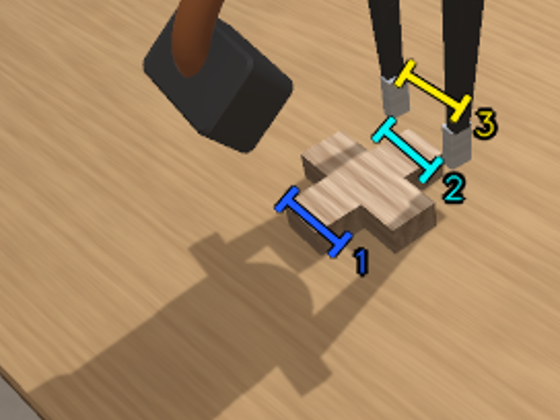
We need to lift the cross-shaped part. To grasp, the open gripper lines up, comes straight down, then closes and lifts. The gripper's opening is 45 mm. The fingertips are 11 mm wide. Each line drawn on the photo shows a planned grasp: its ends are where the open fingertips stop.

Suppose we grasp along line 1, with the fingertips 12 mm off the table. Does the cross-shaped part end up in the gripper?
Yes
